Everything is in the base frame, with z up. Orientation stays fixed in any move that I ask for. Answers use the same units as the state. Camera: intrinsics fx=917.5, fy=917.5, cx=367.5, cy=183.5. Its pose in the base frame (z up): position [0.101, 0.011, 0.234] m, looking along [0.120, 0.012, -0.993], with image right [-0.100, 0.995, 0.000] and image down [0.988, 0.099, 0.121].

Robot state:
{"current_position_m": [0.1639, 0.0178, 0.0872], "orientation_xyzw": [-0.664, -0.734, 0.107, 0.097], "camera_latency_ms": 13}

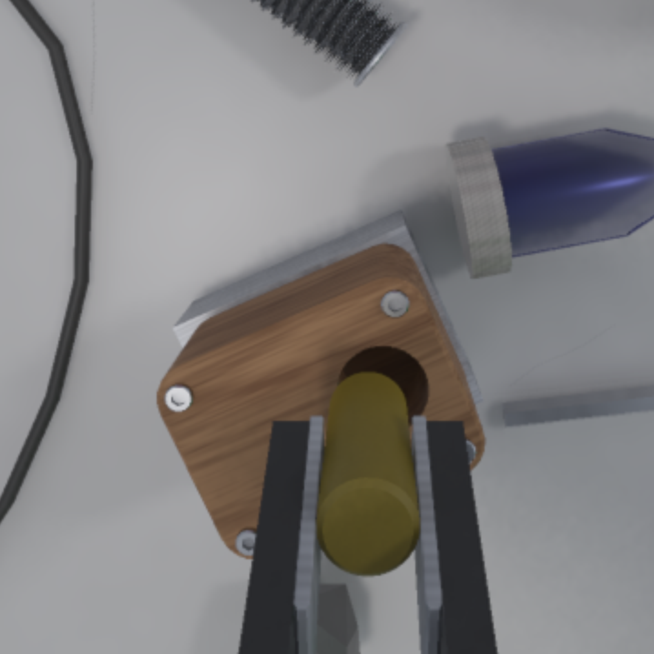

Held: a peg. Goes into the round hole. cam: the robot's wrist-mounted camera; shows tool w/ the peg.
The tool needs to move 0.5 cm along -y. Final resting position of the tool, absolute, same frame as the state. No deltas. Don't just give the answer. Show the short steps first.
Now at [0.1639, 0.0178, 0.0872]
Move by [0.0000, -0.0050, 0.0000]
x: 0.1639 + 0.0000 = 0.1639
y: 0.0178 - 0.0050 = 0.0128
z: 0.0872 + 0.0000 = 0.0872
Answer: [0.1639, 0.0128, 0.0872]
